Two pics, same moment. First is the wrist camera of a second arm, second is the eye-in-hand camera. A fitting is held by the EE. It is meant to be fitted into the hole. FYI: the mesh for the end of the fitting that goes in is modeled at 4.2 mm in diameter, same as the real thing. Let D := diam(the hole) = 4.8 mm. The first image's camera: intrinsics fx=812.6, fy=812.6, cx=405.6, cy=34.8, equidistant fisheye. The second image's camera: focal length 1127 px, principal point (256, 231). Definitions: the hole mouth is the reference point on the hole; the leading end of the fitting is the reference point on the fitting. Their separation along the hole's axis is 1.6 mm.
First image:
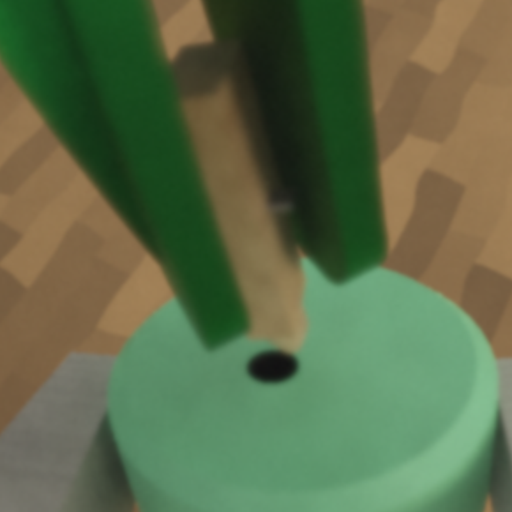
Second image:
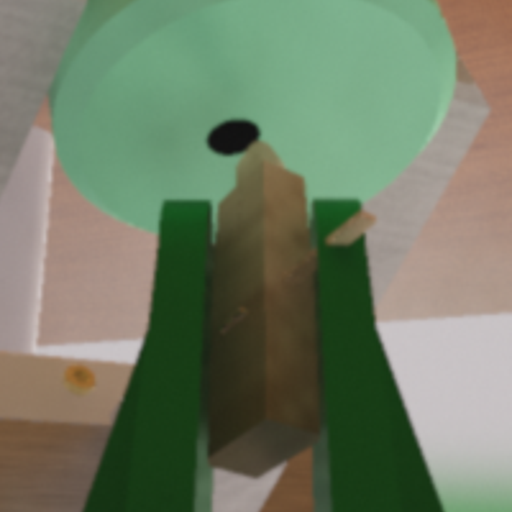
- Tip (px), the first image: (291, 345)
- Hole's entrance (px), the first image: (272, 366)
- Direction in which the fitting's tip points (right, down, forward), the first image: [0.16, 0.89, 0.42]
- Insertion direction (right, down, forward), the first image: [0.01, 0.95, 0.33]
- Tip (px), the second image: (260, 148)
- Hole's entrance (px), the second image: (233, 137)
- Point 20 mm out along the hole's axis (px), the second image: (281, 332)
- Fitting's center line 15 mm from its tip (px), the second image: (260, 295)
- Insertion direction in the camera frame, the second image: [-0.19, -0.79, 0.58]
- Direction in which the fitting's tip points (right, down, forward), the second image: [0.00, -0.81, 0.58]
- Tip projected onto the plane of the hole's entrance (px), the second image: (256, 133)
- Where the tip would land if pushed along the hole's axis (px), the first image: (293, 359)
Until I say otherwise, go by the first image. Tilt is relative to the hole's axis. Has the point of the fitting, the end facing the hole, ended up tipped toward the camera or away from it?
Away from it
